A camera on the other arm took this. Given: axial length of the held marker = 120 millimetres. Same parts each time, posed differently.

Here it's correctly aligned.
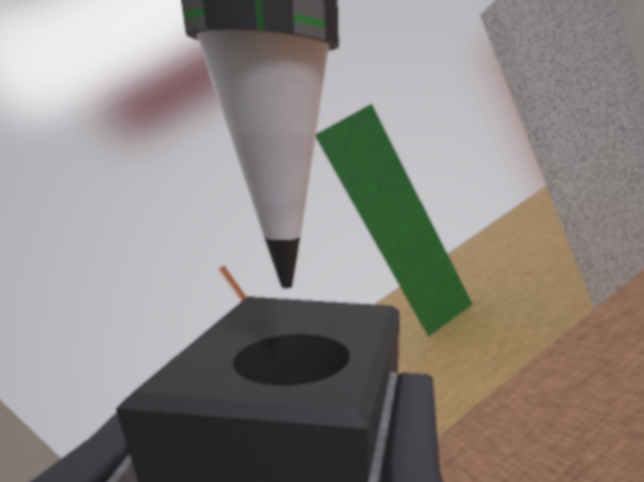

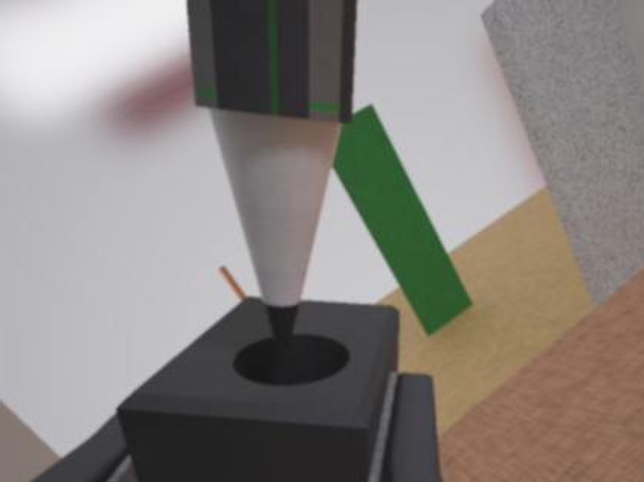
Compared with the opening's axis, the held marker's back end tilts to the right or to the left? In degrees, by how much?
Right, 4°
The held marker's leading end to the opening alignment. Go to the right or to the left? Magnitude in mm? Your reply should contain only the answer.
Right, 1.4 mm
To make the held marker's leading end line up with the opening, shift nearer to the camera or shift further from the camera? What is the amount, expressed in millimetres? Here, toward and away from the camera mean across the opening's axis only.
Further, 4.9 mm
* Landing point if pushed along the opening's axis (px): (285, 372)

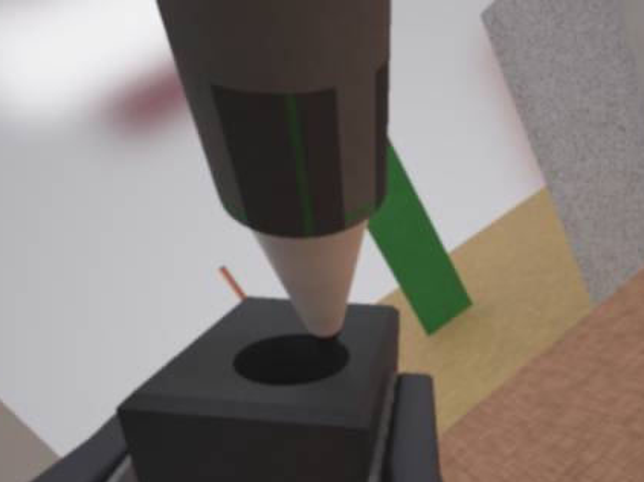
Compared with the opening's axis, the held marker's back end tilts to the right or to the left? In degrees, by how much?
Left, 4°
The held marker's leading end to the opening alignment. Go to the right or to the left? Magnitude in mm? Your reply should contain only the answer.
Left, 5.5 mm
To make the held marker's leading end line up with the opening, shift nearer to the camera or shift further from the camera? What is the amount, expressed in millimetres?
Further, 1.7 mm
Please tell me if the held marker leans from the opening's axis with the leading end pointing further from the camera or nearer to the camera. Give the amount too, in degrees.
Further, 27°
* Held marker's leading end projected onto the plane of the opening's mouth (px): (328, 359)

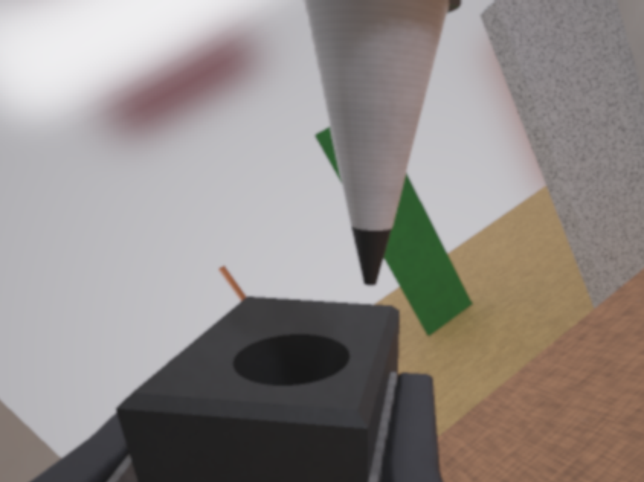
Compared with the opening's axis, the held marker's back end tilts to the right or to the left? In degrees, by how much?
Right, 1°
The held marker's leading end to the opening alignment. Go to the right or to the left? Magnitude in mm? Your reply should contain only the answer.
Left, 11.4 mm
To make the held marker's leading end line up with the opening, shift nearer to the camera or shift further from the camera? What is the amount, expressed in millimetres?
Further, 8.9 mm
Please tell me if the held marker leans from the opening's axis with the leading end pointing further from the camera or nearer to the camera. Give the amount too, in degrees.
0°
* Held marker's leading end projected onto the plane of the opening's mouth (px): (370, 381)

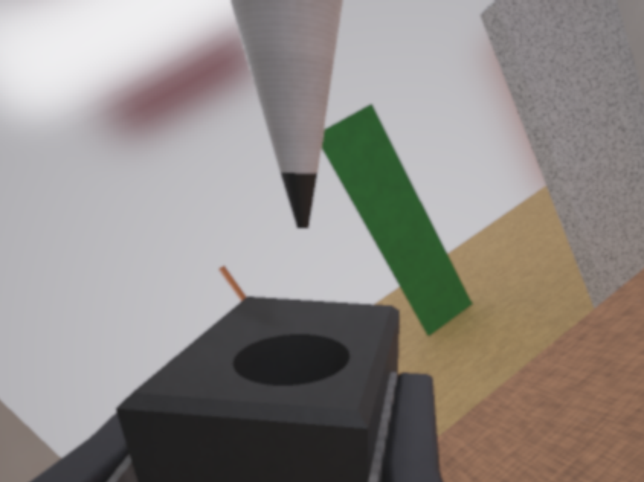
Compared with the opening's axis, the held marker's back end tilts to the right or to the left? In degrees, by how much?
0°
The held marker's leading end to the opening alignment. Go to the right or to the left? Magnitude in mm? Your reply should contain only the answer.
Left, 2.9 mm
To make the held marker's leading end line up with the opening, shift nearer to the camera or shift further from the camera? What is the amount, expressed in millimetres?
Nearer, 1.9 mm
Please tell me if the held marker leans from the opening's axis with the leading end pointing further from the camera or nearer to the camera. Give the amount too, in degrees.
Nearer, 4°
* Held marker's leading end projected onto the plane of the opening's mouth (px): (311, 350)

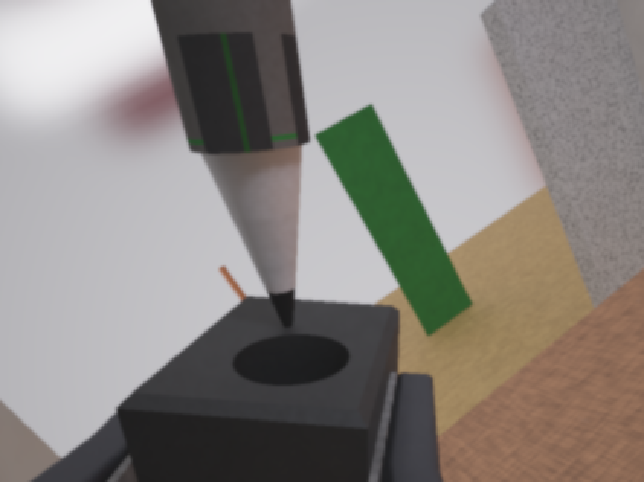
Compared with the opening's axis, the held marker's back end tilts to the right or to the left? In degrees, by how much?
Left, 5°
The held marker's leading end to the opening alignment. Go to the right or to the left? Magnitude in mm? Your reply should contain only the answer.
Right, 0.3 mm
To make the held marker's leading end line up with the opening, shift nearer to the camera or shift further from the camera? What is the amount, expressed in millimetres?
Nearer, 12.3 mm
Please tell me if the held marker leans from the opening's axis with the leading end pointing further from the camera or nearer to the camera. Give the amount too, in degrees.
Further, 3°
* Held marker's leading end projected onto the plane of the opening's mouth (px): (288, 327)

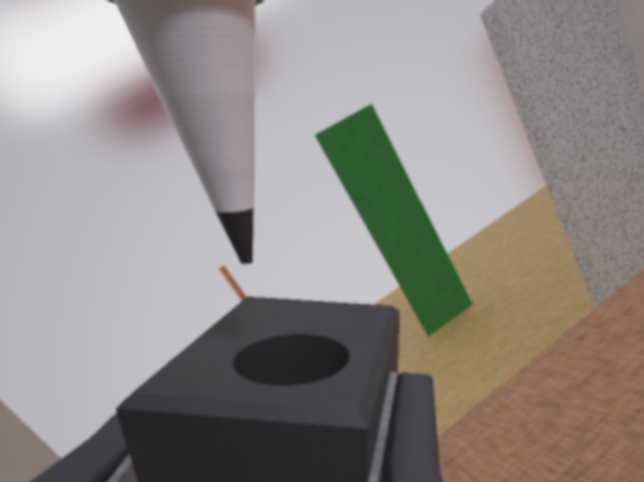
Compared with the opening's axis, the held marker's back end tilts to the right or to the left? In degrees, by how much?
Left, 5°
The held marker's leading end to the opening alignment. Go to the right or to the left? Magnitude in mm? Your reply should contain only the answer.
Right, 5.1 mm
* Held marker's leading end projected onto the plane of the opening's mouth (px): (259, 358)
